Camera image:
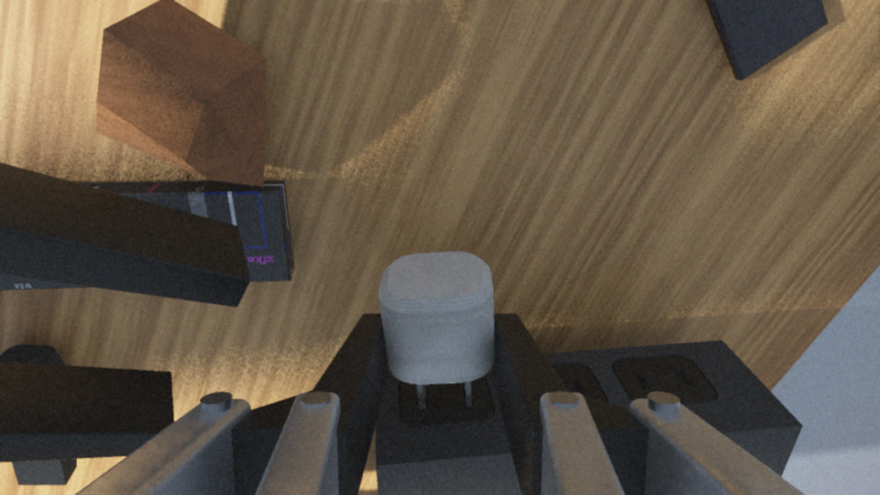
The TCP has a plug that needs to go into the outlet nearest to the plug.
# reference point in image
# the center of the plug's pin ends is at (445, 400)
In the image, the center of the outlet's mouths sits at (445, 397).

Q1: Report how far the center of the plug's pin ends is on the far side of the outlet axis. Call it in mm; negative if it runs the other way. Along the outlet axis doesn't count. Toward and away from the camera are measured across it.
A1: -2
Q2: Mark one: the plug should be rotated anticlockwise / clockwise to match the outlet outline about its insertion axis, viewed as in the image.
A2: anticlockwise
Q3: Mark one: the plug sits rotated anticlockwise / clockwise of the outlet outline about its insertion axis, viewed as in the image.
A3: clockwise
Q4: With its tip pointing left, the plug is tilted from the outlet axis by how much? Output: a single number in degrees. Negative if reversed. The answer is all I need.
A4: -4
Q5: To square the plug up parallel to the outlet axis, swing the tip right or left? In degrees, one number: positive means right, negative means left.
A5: -4
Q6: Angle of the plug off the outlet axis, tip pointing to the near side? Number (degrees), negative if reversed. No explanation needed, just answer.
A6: -1
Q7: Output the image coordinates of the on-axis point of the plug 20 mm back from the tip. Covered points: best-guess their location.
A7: (440, 343)
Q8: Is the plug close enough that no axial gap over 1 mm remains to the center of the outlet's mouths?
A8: Yes
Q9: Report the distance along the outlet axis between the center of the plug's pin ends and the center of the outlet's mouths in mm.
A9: 1 mm
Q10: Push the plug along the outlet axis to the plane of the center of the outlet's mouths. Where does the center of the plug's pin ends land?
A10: (445, 402)
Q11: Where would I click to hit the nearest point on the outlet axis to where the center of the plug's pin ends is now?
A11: (445, 395)
